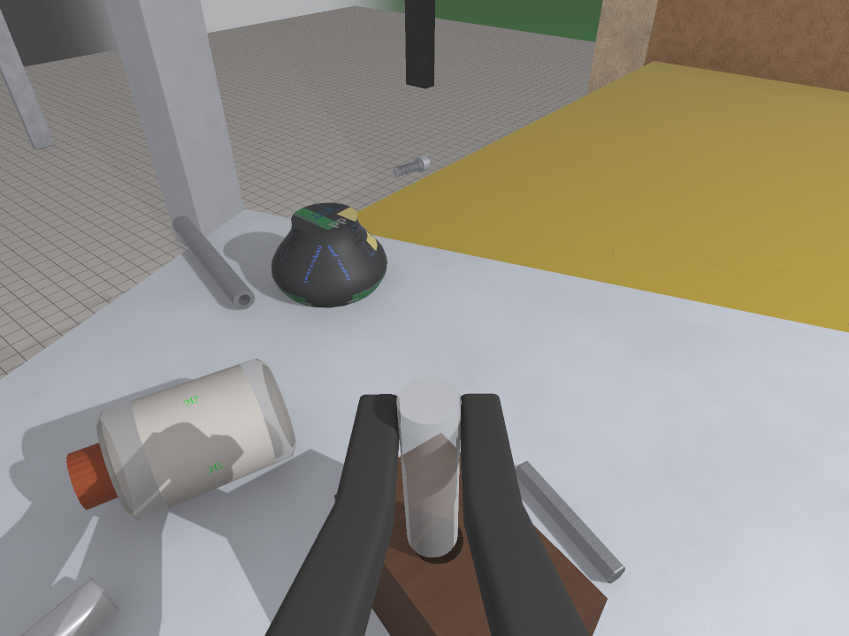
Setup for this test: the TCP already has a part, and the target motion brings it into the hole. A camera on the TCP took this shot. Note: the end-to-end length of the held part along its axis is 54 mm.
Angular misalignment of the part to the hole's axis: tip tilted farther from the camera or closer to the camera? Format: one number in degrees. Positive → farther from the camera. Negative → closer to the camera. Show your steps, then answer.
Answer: If it were straight, the part would be seen about 32° from end-on
It's seen about 30° from end-on
Its back end leans 32 - 30 = 2° closer to the camera, so its tip points farther from the camera
Answer: 2
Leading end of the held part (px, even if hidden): (432, 535)
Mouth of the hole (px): (437, 539)
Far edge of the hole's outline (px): (437, 516)
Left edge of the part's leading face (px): (409, 534)
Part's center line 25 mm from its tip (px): (430, 480)
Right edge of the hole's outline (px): (463, 540)
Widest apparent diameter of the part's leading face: 45 px
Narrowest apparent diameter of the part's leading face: 41 px
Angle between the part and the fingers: 90°
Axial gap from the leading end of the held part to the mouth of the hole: 1.9 mm
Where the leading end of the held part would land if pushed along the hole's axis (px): (432, 539)
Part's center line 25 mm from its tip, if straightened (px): (433, 478)
